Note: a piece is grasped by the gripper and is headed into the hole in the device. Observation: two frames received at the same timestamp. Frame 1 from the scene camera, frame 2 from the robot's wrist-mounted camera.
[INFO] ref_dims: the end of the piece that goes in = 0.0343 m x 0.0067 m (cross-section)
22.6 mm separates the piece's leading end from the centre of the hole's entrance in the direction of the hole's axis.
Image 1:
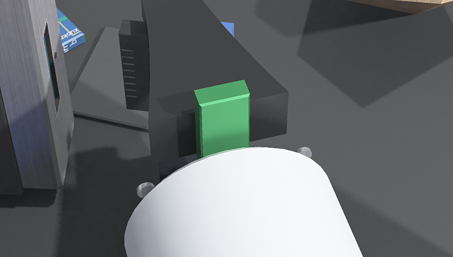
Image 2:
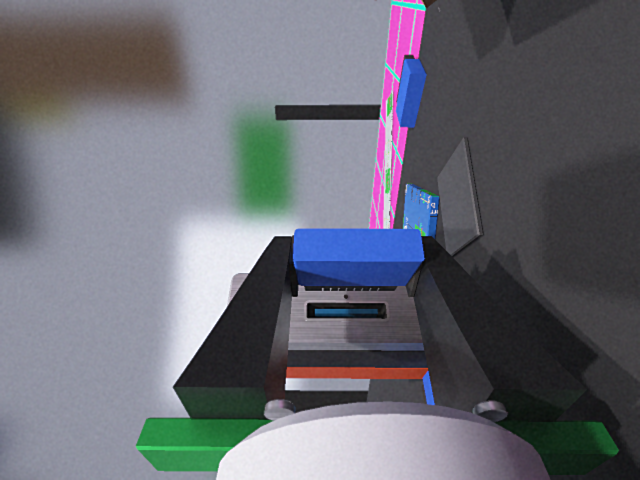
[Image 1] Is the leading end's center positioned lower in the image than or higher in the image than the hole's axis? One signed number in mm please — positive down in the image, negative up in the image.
-2
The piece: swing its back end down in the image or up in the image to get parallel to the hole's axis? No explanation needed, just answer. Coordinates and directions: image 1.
Up
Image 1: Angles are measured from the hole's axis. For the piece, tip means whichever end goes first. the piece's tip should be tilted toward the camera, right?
yes
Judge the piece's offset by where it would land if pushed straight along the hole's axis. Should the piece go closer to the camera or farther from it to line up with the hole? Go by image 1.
Closer
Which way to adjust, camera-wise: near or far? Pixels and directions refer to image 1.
Near.
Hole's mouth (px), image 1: (51, 69)
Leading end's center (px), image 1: (124, 65)
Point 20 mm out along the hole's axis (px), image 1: (115, 71)
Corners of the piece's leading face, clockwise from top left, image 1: (122, 18), (130, 95), (126, 110), (118, 33)
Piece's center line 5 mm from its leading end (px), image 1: (140, 67)
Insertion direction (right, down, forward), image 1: [-1.00, -0.03, 0.03]
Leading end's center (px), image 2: (349, 282)
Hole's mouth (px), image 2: (346, 310)
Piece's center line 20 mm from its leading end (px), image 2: (353, 263)
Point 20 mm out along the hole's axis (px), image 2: (349, 292)
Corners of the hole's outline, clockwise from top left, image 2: (306, 302), (385, 302), (387, 318), (306, 318)
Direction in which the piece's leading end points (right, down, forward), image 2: [0.01, 0.44, 0.90]
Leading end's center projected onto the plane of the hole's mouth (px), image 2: (346, 304)
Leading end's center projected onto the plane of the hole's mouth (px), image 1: (53, 63)
